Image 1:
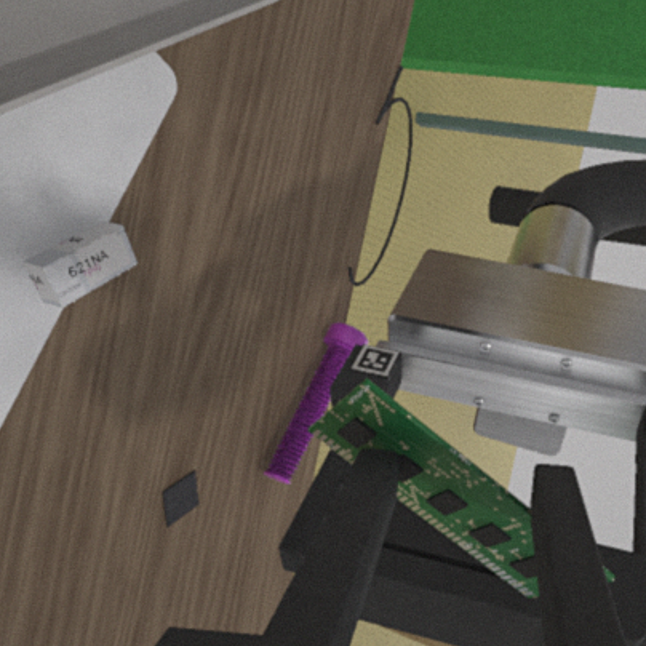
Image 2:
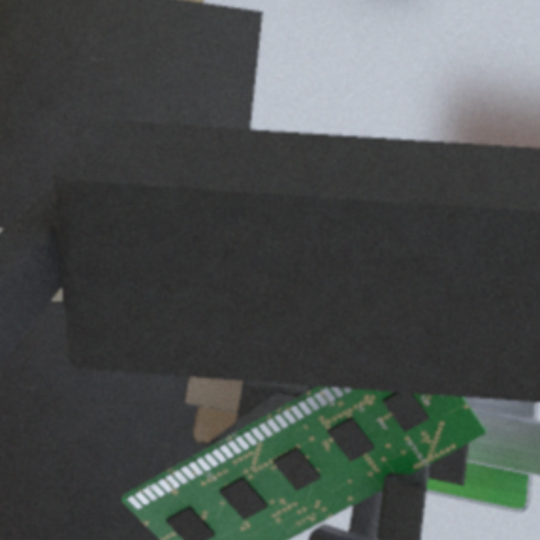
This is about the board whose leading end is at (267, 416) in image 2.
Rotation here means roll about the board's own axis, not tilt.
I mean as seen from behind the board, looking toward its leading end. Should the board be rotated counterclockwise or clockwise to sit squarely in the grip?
counterclockwise
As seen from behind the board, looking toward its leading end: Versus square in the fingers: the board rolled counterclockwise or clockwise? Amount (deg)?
clockwise, 21.2°
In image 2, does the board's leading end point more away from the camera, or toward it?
toward
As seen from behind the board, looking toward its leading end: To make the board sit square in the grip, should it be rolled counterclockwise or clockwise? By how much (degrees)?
counterclockwise, 21.2°
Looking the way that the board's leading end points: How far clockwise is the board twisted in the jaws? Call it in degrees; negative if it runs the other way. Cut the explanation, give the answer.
21.2
